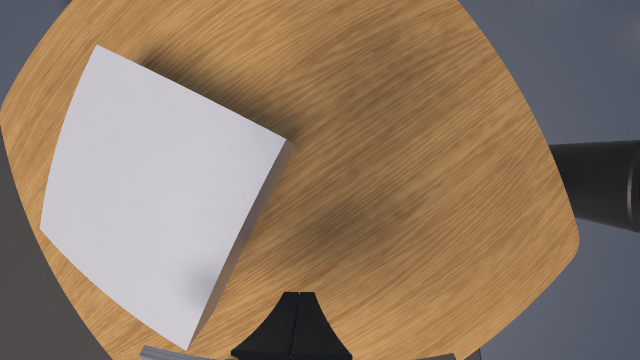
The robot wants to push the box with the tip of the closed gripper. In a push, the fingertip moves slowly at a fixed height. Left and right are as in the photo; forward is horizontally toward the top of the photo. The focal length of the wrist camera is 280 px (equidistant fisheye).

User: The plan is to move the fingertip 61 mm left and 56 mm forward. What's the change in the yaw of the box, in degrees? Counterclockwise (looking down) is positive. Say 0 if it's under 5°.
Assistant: 17

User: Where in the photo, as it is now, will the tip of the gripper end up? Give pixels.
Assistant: (165, 173)

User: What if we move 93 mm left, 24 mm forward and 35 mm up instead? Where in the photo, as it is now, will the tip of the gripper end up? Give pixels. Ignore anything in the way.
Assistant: (74, 253)

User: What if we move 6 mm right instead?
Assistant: (313, 297)
